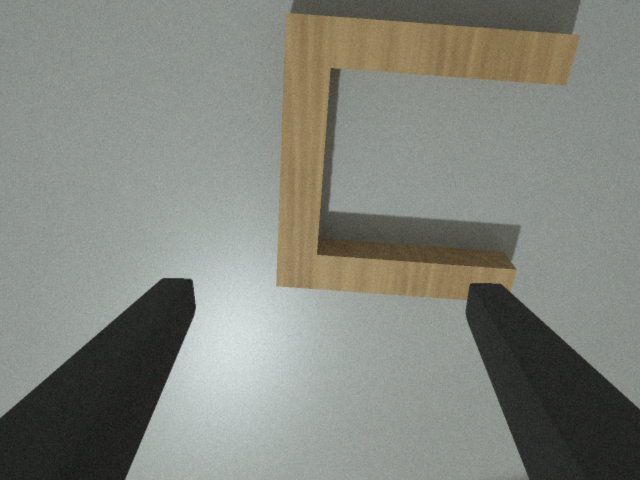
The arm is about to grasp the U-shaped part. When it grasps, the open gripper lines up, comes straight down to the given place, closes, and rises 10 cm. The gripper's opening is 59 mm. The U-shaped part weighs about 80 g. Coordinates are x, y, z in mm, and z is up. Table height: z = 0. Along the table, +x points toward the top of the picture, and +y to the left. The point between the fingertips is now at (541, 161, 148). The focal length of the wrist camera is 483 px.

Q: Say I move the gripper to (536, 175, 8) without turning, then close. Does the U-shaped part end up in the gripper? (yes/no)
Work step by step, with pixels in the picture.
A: Open fingertips: (242, 154) and (364, 156)
Their height above the table: 8 mm
Way in: clear.
The fingers overlap it by 13 mm from their tips.
Width at the pads: 19 mm
Once gripped, the pads press on it head-on.
Weight: about 80 g
Center of mass: (379, 167), 39 mm horizontally from the middle of where it's gripped
The pads can hold that.
Answer: yes
